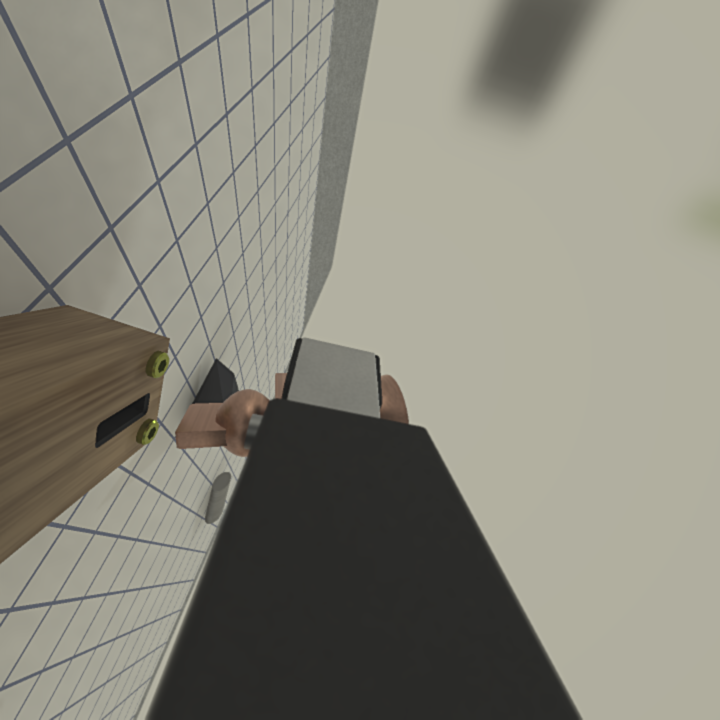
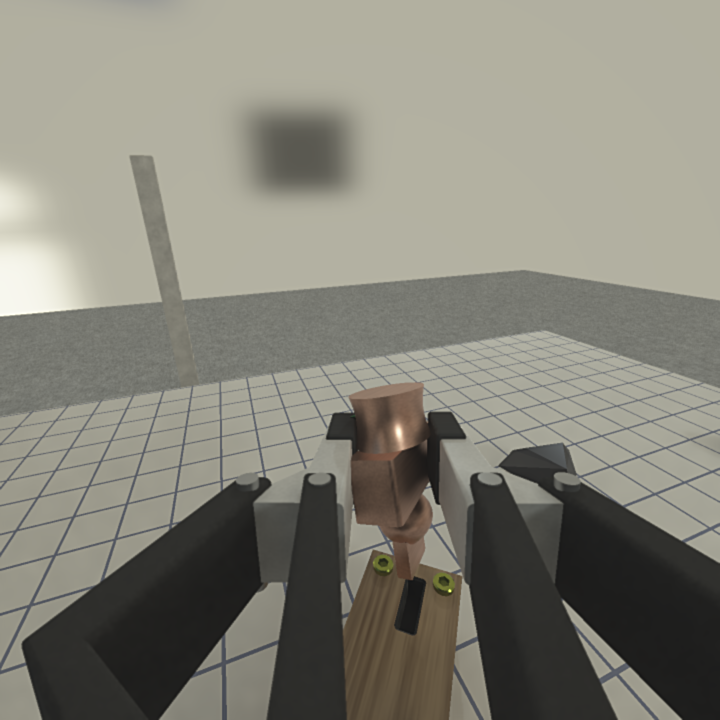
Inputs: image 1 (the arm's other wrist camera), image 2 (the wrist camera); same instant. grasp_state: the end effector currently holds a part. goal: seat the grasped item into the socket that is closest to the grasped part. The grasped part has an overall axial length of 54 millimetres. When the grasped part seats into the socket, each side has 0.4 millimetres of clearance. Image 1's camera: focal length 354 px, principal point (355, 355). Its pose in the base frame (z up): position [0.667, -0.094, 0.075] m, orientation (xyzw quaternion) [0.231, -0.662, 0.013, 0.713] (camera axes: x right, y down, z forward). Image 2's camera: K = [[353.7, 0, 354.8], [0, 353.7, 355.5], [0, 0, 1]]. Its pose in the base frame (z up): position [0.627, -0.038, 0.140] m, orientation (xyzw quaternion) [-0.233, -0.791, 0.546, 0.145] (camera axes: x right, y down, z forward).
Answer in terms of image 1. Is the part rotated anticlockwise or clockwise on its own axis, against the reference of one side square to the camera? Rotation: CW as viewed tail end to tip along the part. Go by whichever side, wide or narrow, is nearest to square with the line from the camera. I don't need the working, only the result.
Anticlockwise
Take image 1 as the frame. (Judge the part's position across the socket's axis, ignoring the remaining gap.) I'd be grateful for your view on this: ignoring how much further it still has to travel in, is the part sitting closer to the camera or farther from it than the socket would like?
farther
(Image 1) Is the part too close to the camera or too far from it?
Too far
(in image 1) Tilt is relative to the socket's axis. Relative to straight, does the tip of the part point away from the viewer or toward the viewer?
toward
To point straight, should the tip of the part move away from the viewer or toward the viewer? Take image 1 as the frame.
away
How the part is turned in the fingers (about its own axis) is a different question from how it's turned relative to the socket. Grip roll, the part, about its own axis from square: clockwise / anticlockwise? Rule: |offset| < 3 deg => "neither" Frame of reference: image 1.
Clockwise
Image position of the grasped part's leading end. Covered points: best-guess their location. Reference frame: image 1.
(183, 424)
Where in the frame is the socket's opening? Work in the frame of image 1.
(125, 418)
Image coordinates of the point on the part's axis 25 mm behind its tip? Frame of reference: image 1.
(285, 420)
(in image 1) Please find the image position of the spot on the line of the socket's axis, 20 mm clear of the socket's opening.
(204, 443)
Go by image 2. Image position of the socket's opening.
(411, 602)
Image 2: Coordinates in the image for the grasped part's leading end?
(412, 563)
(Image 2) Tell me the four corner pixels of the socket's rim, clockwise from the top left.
(408, 576), (424, 581), (413, 633), (396, 626)
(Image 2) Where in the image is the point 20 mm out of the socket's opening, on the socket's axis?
(413, 556)
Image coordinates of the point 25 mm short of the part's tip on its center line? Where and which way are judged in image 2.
(400, 483)
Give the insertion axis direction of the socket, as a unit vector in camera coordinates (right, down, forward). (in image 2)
[0.02, 0.93, 0.36]
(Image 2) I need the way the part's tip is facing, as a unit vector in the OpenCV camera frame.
[0.15, 0.99, 0.01]
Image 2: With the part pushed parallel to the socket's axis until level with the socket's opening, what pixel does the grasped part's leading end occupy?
(411, 591)
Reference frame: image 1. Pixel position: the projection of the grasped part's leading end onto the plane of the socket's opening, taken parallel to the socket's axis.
(135, 409)
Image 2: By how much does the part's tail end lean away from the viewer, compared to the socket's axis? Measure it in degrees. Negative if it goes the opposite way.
19.0
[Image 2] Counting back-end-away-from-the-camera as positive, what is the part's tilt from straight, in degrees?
19.0 degrees
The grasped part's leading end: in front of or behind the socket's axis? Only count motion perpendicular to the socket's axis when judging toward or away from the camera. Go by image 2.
Behind
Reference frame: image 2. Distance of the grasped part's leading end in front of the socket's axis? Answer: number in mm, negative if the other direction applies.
-4
